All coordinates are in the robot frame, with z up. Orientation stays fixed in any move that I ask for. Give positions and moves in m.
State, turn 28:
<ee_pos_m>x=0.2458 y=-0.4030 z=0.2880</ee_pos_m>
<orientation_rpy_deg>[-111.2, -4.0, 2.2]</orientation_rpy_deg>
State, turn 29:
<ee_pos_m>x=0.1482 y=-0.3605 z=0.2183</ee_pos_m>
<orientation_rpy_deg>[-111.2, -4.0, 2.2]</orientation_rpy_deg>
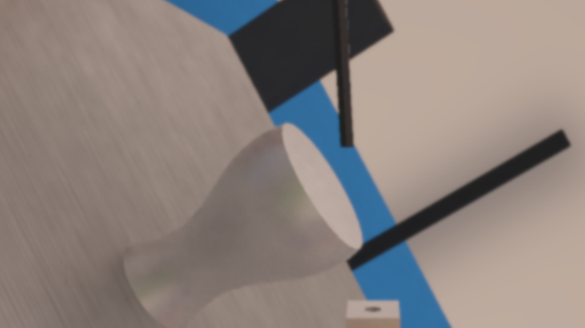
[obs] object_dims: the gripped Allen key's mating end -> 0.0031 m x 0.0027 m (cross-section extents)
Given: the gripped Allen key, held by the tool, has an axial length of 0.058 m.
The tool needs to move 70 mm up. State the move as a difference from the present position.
x=0.0000 y=0.0000 z=0.0700
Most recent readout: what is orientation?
[-111.2, -4.0, 2.2]
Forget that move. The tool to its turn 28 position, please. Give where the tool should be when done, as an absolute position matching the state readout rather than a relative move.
x=0.2458 y=-0.4030 z=0.2880
